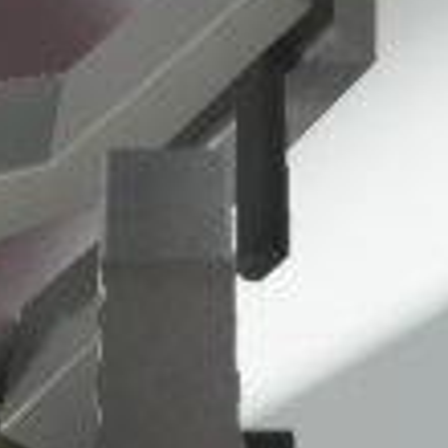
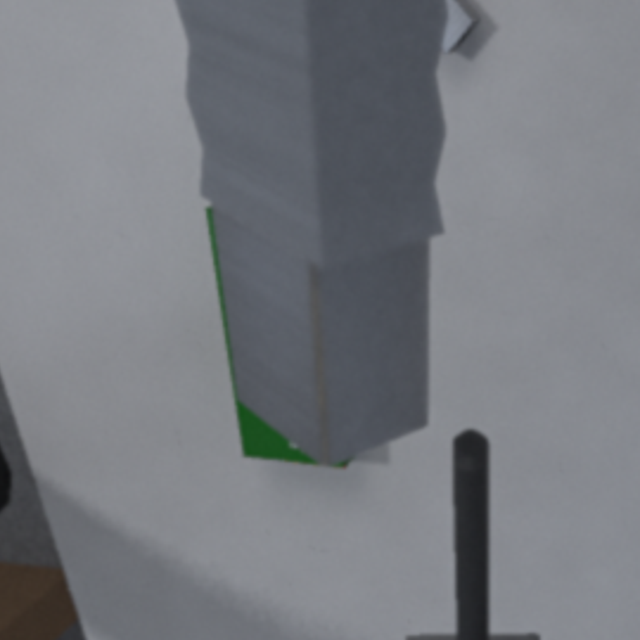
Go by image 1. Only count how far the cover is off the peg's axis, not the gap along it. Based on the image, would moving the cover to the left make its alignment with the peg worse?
Yes
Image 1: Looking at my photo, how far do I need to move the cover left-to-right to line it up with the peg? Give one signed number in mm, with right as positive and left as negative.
+8 mm
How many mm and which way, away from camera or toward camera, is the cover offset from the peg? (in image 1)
7 mm toward the camera.
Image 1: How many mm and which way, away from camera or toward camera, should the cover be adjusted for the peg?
7 mm away from the camera.
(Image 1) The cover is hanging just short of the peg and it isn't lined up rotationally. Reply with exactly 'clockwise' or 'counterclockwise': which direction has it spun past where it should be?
counterclockwise
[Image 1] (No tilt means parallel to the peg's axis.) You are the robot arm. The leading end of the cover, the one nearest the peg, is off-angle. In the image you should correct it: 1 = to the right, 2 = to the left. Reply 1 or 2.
1
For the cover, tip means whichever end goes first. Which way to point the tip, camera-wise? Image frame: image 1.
Away from the camera.
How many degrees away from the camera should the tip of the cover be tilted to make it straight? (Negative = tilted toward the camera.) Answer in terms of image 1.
1.8°
